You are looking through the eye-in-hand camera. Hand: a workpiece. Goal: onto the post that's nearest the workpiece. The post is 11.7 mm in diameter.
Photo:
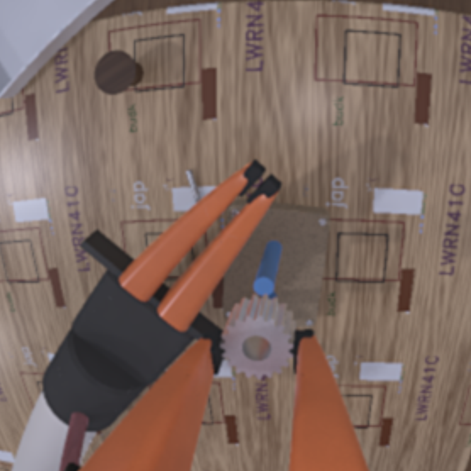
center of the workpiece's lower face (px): (261, 324)
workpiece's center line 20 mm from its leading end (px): (257, 345)

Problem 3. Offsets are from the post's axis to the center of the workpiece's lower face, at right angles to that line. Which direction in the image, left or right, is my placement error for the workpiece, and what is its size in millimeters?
Right, 3.6 mm

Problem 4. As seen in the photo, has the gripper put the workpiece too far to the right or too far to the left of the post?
It has put it too far to the right.
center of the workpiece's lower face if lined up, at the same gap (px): (254, 321)
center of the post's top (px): (263, 286)

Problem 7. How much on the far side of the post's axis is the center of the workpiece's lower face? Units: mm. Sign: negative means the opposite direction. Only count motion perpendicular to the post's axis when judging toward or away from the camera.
0.9
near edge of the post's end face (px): (265, 277)

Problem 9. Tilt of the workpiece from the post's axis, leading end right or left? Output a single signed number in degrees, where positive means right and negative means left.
0
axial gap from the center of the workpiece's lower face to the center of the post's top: 42.9 mm
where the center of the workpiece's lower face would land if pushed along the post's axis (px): (269, 289)
